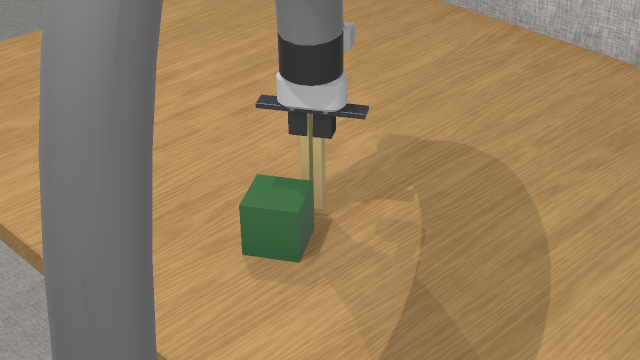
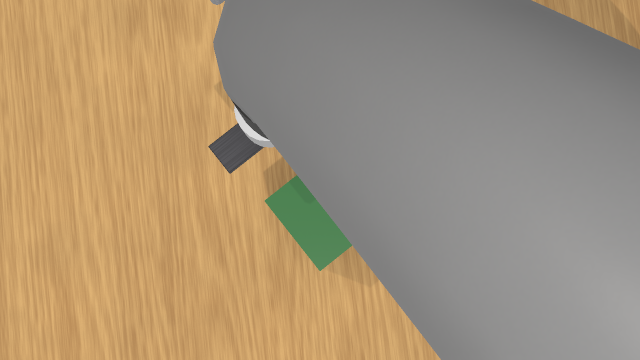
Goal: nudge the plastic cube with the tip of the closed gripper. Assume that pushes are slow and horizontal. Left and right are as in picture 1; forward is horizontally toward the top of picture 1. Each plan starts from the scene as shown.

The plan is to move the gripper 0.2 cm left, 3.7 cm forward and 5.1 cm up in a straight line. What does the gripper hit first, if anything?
Nothing

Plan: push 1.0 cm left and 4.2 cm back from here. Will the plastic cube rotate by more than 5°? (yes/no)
yes

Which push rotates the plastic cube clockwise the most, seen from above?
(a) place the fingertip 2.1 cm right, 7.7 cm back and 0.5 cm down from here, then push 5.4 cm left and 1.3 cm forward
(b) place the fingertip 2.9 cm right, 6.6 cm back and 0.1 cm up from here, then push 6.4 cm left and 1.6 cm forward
(a)
